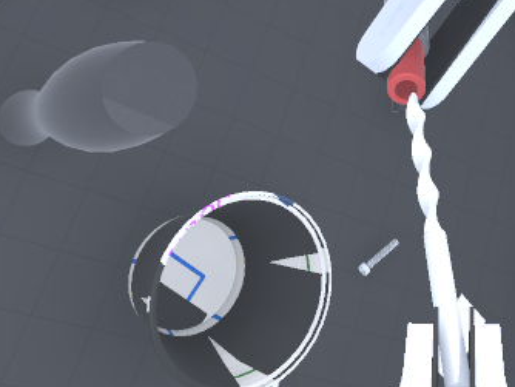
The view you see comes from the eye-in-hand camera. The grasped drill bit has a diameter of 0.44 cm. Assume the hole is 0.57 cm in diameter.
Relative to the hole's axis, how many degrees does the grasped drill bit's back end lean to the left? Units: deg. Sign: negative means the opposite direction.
-5

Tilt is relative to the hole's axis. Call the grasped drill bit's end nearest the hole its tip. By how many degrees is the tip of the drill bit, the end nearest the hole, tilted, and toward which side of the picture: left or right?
5° to the left

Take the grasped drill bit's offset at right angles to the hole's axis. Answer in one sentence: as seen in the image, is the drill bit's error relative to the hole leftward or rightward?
Its error is rightward.

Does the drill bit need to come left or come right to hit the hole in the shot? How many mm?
Left, 2 mm

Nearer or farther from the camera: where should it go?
nearer

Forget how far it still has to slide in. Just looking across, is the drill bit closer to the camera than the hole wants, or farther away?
farther away

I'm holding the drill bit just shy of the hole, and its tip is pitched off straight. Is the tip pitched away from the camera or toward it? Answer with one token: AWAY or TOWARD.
TOWARD

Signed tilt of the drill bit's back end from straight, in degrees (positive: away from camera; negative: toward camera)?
+8°
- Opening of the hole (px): (406, 90)
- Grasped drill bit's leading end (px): (413, 99)
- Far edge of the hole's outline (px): (406, 99)
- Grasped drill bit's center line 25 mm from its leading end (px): (426, 183)
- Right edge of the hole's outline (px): (418, 89)
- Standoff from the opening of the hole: 1 mm
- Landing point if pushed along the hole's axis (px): (413, 96)
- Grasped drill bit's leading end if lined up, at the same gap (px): (406, 92)
